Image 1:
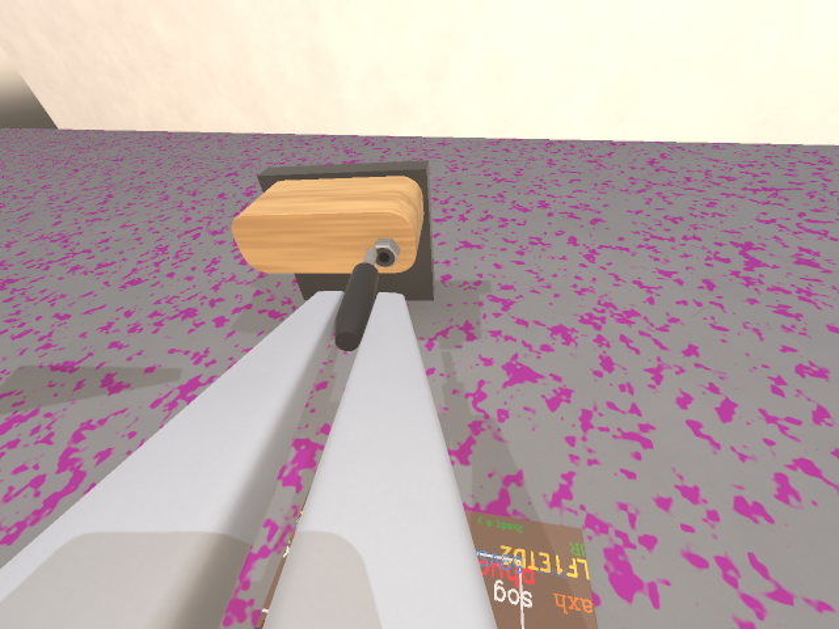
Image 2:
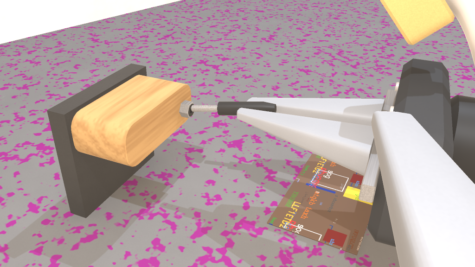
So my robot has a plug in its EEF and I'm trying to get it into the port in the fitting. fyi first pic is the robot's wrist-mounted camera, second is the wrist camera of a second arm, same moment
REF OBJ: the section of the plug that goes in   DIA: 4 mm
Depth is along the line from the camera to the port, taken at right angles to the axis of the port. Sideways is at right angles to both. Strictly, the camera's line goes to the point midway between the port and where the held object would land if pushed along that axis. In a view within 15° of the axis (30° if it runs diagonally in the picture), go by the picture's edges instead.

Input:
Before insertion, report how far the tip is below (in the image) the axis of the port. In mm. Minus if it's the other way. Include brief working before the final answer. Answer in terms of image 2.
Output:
Tip at (191, 108), port at (191, 110)
Gap along the axis ≈ 2.2 mm
Pushed straight in, it lands at (188, 107)
Its miss has a component of 1.8 px toward the top of the picture
Scale that way ≈ 1.62 px/mm
Offset = 1.8 / 1.62 = 1.1 mm
So: -1.1
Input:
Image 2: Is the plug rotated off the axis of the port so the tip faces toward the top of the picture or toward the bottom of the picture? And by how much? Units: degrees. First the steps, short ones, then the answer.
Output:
Tip at (191, 108)
50 mm back along its center line: (271, 108)
If it were straight, that would be at (269, 125)
The difference has a component of 16.7 px toward the top of the picture
At about 1.74 px/mm, that's 16.7 / 1.74 = 9.6 mm
Its back end leans asin(9.6 / 50) = 11° that way, so its tip points toward the bottom of the picture
So: 11 deg down
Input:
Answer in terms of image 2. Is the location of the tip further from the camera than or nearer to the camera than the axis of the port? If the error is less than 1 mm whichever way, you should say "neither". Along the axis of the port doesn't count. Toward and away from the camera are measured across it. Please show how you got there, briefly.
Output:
Image 2: tip at (191, 108), port at (191, 110)
Image 1: tip at (371, 252), port at (383, 257)
Let g be the gap along the axis, d the offset away from image 2's camera, and s the offset downward in image 2
s ≈ -1.1 mm
In image 2 it looks 0.0 mm out along the axis: 0.9 g + 0.43 d = 0.0
In image 1 it looks -4.5 mm across the axis (right is positive): 0.99 d - 0.12 s = -4.5
Solving: g = 2.2 mm, d = -4.7 mm
So: nearer
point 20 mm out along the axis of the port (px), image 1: (372, 290)
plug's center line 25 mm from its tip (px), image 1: (362, 285)
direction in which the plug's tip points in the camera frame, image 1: [-0.02, -0.54, 0.84]
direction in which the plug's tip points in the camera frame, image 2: [-0.95, -0.02, 0.30]
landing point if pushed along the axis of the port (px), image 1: (373, 249)
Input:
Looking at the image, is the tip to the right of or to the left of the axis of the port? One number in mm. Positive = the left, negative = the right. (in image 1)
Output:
4.6
